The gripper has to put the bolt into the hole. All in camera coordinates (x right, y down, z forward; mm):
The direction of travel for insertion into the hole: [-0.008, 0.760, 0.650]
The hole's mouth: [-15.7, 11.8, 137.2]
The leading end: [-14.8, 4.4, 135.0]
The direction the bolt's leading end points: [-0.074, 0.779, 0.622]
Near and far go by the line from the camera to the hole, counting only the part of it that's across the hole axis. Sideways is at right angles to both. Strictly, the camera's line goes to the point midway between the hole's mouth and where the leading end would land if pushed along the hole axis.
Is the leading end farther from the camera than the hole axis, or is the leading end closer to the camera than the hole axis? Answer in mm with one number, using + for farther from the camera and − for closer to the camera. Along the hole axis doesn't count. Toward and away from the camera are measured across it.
3.0
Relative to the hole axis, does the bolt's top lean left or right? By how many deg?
right, 4°
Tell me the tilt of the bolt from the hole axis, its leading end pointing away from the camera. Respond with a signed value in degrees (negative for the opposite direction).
-1
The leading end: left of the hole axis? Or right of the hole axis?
right
